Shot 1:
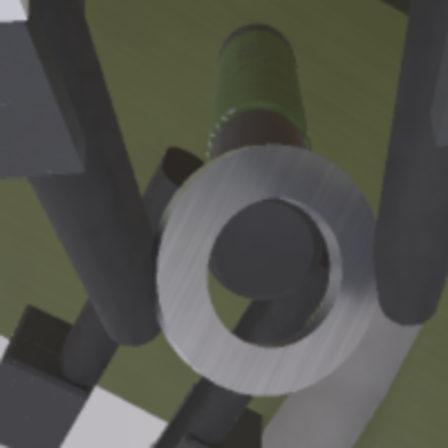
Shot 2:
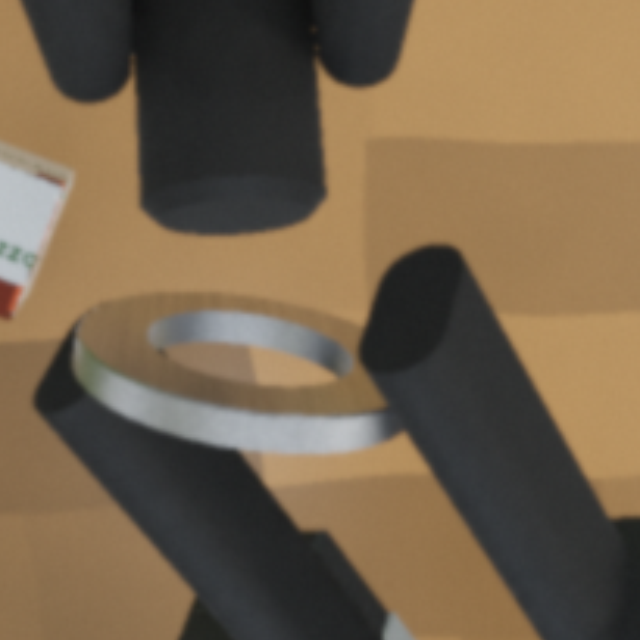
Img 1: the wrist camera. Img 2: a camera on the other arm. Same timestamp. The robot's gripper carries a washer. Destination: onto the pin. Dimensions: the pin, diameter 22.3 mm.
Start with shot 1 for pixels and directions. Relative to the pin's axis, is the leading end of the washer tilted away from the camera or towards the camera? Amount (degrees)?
17° away

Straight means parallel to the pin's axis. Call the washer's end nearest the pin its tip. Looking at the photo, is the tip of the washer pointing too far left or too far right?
It's pointing too far left.

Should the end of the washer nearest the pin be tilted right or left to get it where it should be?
right

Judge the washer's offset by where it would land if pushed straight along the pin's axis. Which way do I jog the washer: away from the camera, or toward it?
away

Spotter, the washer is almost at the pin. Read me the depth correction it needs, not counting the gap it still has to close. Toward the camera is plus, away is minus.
-2.4 mm
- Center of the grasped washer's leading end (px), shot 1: (266,272)
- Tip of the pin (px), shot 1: (263,249)
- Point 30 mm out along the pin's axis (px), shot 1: (265,328)
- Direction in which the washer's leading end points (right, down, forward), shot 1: [-0.43, -0.24, 0.87]
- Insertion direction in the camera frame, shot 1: [-0.03, -0.56, 0.83]
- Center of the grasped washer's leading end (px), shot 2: (250,345)
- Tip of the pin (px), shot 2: (234,218)
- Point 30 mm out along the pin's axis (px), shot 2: (250,477)
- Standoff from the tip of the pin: 14.9 mm
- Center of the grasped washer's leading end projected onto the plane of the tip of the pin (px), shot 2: (243,222)
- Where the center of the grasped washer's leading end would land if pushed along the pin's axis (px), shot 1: (264,237)
